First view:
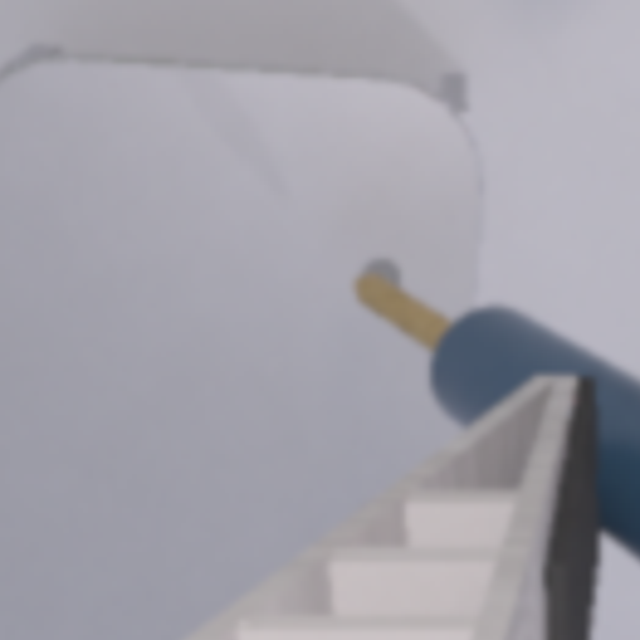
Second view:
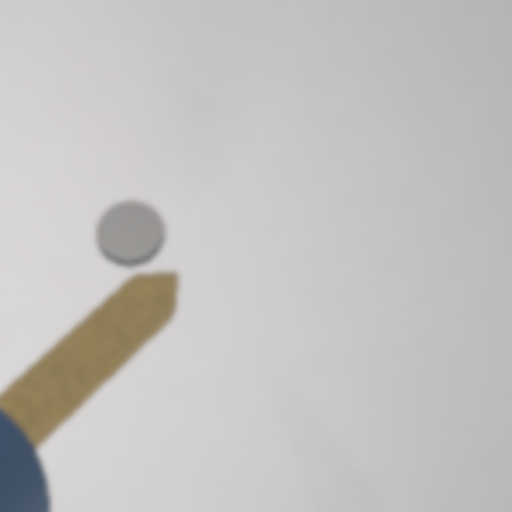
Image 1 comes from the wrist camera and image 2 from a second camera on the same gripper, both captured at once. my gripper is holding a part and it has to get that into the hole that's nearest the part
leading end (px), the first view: [355, 280]
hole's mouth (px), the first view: [381, 277]
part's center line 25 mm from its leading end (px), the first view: [436, 333]
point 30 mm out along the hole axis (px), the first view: [369, 363]
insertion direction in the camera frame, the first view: [-0.13, -0.34, 0.93]
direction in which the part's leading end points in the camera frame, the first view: [-0.47, -0.26, 0.84]
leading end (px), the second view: [175, 275]
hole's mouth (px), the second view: [130, 233]
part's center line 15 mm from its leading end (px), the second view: [95, 349]
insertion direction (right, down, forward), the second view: [0.13, -0.29, 0.95]
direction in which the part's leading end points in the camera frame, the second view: [0.47, -0.30, 0.83]
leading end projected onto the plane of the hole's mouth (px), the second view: [169, 253]
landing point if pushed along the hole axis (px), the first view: [358, 267]
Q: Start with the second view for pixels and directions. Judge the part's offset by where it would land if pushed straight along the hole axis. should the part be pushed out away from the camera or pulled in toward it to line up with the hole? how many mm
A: pulled in toward the camera, 2 mm
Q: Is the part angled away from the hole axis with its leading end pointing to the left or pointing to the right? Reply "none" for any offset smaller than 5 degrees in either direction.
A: right
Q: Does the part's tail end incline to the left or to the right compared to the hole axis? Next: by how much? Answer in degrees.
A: 21 degrees left
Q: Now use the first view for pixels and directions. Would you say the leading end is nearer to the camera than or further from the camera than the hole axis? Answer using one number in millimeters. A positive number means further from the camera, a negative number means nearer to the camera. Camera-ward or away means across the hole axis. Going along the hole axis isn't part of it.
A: -1
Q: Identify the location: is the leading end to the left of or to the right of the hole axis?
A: left
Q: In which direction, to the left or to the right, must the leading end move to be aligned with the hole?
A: right
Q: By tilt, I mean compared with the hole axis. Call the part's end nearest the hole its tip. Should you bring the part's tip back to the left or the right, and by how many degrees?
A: The right, 20°
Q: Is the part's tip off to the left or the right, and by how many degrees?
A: The left, 20°
